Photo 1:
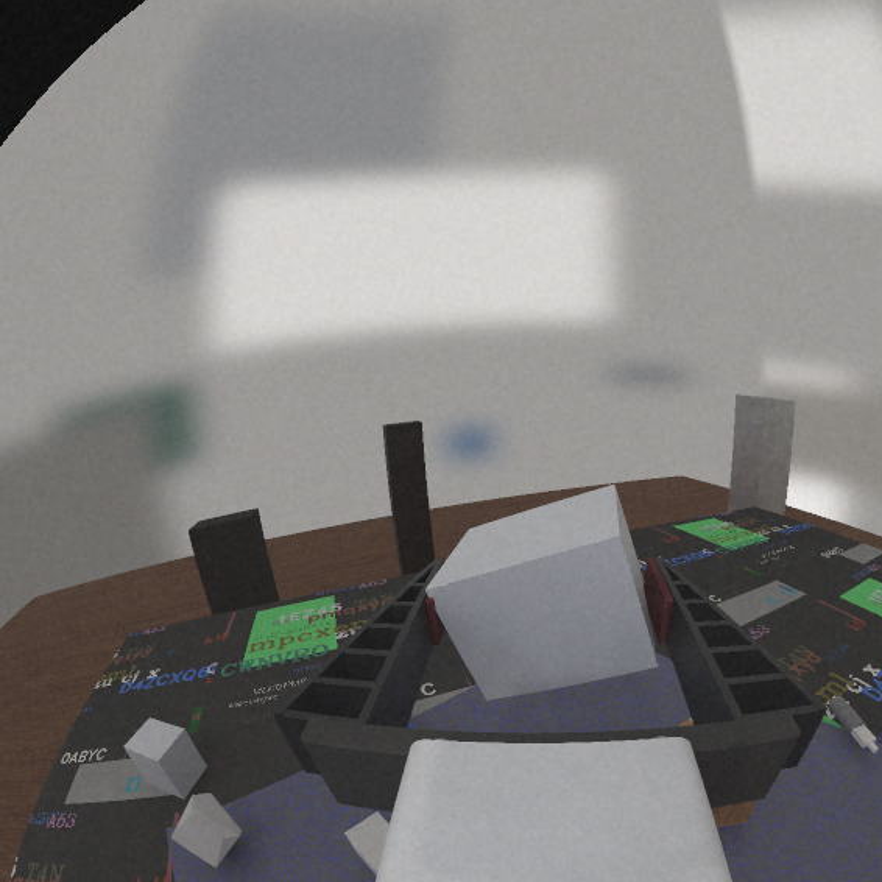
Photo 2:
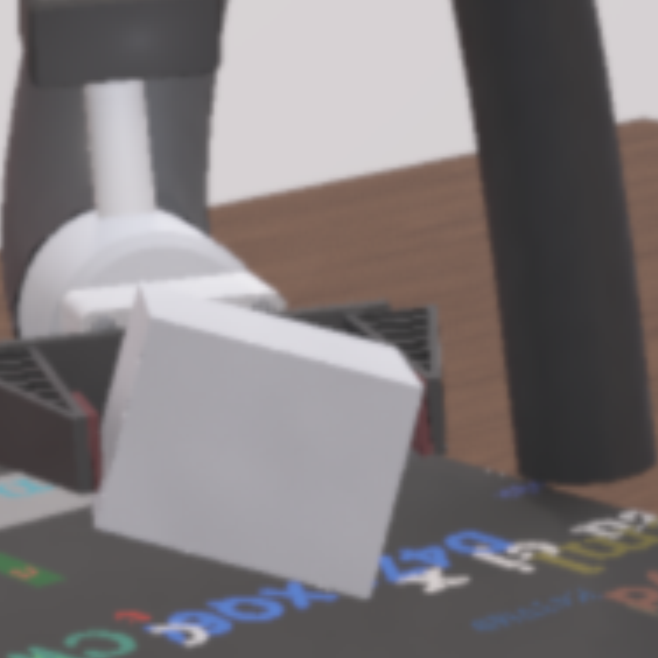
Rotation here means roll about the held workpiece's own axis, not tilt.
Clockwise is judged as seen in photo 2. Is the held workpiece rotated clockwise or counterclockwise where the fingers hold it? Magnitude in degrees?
Clockwise, 20 deg
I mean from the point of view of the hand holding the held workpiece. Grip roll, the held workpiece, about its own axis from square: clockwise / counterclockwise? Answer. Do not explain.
Counterclockwise
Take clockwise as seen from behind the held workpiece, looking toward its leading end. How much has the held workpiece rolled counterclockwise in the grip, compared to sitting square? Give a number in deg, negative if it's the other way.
20
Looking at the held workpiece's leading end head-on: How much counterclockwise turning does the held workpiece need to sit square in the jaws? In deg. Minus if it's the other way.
20
